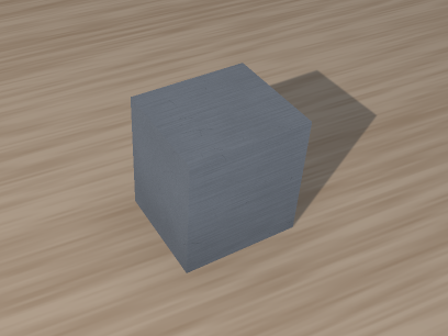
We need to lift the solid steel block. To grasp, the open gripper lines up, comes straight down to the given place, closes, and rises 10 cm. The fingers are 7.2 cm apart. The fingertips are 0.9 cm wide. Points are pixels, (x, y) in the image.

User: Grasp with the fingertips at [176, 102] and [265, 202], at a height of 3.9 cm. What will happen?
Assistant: It's held firmly, and lifts cleanly.
